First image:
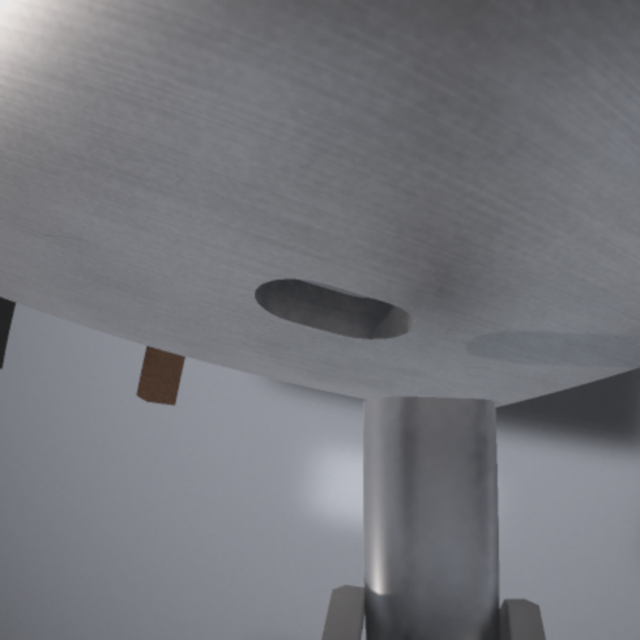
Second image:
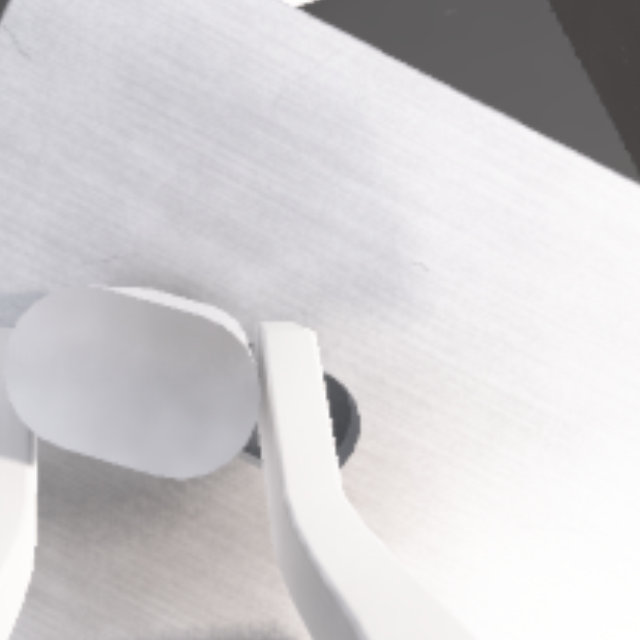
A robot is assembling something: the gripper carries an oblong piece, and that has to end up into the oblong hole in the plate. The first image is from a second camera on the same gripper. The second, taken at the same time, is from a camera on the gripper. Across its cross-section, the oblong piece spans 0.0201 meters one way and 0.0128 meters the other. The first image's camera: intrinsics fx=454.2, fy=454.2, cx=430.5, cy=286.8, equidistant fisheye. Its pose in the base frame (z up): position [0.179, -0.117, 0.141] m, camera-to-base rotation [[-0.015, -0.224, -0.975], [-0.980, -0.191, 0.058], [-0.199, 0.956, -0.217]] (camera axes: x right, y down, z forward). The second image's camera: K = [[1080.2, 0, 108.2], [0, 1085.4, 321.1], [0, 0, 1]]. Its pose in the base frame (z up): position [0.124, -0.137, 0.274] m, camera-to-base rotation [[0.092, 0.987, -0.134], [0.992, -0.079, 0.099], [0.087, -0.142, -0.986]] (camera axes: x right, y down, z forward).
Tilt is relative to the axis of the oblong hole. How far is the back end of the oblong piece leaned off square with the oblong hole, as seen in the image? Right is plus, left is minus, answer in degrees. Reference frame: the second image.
-4.0°
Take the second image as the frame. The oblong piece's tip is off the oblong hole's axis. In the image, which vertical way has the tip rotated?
Down
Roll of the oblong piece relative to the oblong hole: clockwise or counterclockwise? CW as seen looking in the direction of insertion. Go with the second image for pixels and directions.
counterclockwise
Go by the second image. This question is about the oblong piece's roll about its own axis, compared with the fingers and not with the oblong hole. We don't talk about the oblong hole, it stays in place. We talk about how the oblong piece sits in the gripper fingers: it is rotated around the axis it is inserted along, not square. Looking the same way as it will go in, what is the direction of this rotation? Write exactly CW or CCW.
CW
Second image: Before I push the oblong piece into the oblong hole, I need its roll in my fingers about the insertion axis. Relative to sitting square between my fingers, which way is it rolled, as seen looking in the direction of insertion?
Clockwise
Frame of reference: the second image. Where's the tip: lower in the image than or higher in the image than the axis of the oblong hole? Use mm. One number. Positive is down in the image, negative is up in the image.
-9.9
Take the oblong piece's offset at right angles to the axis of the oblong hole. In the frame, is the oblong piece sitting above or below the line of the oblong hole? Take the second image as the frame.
Above
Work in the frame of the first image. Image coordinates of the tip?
[430, 403]
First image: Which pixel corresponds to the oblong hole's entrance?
[335, 313]
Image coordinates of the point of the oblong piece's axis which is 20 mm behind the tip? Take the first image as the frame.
[432, 535]
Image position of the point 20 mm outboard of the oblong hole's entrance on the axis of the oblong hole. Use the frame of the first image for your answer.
[316, 461]
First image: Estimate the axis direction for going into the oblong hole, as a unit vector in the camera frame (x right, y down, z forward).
[0.05, -0.89, 0.45]
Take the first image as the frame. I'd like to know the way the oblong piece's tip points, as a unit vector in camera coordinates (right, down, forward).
[-0.01, -0.93, 0.37]
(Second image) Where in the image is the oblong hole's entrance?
[276, 413]
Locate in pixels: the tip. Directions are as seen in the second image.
[168, 347]
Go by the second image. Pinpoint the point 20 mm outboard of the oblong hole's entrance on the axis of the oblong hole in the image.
[296, 447]
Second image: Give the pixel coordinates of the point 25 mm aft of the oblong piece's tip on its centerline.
[153, 360]
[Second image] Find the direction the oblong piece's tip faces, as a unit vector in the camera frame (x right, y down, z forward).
[0.11, -0.03, 0.99]
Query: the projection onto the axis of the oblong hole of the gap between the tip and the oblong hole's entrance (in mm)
9.2
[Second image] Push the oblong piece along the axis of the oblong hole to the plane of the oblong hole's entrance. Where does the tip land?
[167, 338]
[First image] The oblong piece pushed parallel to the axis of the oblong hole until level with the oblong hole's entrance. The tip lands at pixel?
[433, 346]
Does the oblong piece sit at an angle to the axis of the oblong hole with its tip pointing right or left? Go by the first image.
left
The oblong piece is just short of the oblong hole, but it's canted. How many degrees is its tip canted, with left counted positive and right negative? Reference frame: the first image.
+4.1°
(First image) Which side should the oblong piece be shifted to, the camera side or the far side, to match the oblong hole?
The camera side, 9.6 mm.
